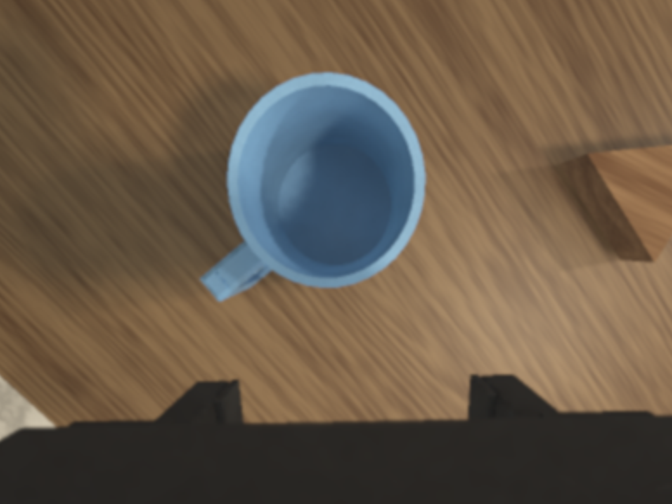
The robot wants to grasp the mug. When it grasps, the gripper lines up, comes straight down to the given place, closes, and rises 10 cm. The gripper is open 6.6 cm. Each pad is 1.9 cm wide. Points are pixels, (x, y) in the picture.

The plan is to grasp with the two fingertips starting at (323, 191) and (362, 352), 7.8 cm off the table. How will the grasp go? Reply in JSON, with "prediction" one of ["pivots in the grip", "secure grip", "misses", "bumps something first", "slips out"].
{"prediction": "secure grip"}
